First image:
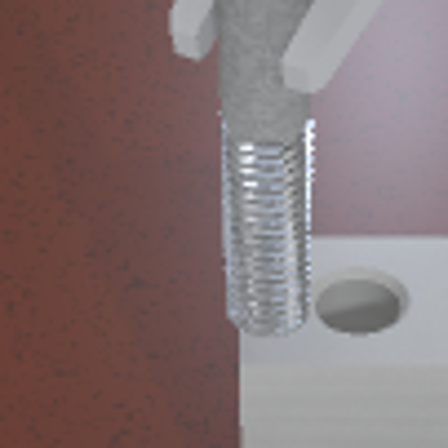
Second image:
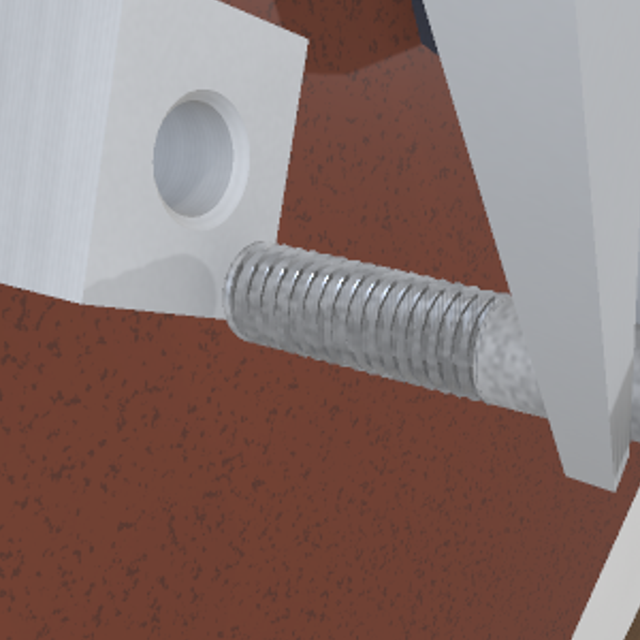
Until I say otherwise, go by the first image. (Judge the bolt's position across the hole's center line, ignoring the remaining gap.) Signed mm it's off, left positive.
11 mm
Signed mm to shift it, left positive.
-11 mm
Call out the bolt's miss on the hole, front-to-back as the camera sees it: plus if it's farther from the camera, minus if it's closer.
-6 mm
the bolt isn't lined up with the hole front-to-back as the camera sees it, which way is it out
forward, toward the camera
